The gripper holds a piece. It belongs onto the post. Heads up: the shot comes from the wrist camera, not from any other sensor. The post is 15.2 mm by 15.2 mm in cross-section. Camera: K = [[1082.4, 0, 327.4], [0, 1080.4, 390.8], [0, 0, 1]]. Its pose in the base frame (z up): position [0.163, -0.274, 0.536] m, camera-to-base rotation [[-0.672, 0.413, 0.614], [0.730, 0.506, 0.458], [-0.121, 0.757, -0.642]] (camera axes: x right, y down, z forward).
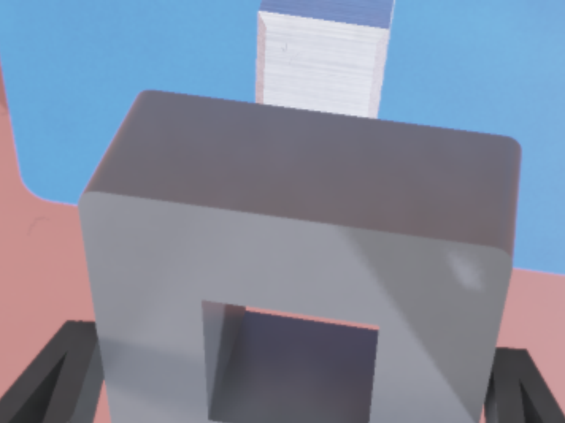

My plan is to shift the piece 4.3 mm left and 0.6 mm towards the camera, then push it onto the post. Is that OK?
Not yet. Tilt the piece's tail end 3° right and 3° away from the camera, pivoting on its leading end. Twist it 3° clockwise, as seen from its tail end. Then make that move, and push it straight on.
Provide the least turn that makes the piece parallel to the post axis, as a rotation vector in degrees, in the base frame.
[-5, 1, 0]
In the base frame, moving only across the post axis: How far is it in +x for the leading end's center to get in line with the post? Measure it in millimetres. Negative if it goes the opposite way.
1.8
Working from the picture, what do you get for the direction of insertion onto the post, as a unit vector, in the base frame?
[0.00, 0.00, -1.00]
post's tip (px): [317, 82]
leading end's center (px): [319, 264]
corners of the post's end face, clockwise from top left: [266, 26], [376, 42], [364, 133], [262, 119]
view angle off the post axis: 34°
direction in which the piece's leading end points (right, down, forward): [0.17, -0.71, 0.69]
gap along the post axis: 30.2 mm
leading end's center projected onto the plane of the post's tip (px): [351, 93]
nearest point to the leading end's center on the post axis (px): [279, 251]
